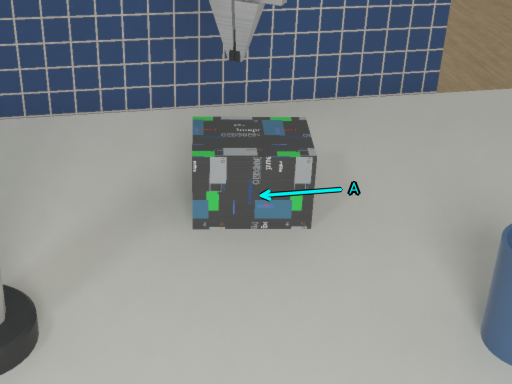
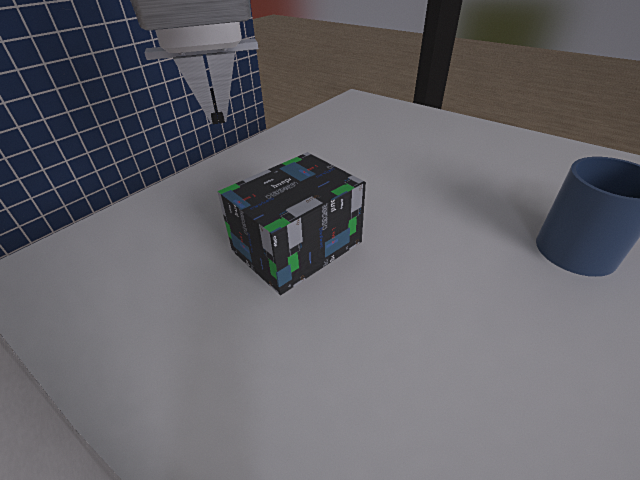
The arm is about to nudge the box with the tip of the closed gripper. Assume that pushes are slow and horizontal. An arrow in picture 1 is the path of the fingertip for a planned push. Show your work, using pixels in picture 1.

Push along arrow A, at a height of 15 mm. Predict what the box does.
Center of mass: (250, 171)
Path: (340, 189) to (261, 195)
Looking along the push, its line passes 9 mm left of the center of mass.
Pushing on the left turns it clockwise.
Answer: It slides, and turns clockwise by about 10° (seen from above).
